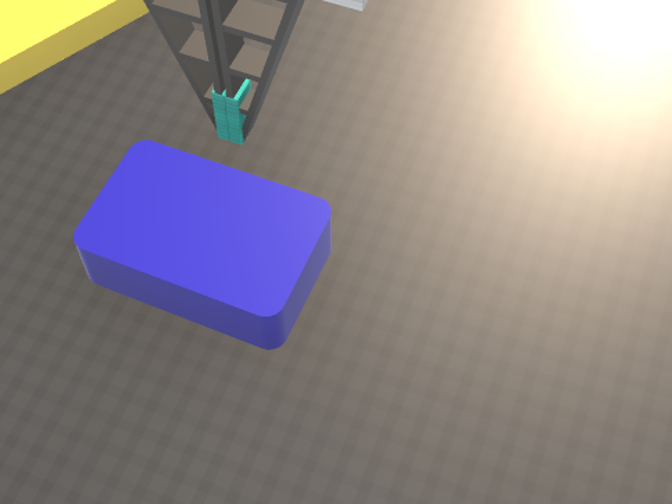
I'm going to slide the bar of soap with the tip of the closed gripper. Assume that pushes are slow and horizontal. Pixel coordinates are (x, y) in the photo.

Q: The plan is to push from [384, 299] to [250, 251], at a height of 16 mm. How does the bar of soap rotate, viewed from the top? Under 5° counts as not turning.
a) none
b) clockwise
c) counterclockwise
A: a
